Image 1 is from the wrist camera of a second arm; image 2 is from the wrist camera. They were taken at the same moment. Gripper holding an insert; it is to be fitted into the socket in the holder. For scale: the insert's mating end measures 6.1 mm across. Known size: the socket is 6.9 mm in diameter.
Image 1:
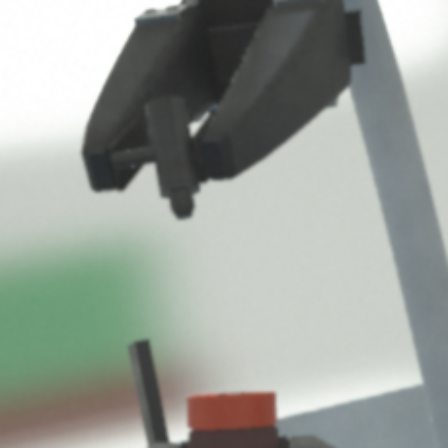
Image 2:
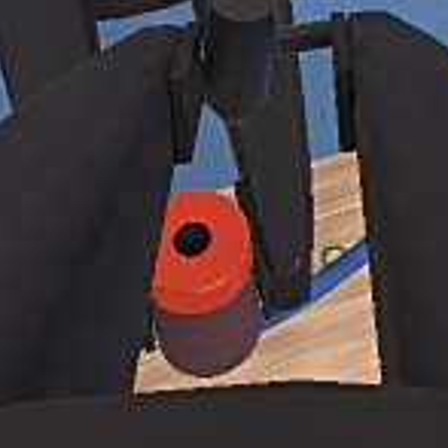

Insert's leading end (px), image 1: (184, 217)
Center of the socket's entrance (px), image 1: (231, 393)
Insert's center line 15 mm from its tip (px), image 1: (174, 158)
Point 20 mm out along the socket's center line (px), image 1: (227, 305)
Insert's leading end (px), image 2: (232, 115)
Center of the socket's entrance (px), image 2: (192, 239)
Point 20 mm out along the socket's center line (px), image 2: (179, 176)
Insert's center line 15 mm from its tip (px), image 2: (237, 54)
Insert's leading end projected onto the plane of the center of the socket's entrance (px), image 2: (253, 257)
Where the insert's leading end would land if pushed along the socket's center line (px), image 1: (191, 394)

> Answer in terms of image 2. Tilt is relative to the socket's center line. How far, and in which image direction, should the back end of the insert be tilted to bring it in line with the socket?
7.4° to the left

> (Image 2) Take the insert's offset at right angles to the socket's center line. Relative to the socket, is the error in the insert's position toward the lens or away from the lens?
Toward the lens

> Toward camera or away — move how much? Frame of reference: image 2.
6 mm away from the camera.

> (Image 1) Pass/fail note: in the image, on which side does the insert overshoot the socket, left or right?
Left

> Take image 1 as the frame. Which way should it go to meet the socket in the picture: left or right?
Right
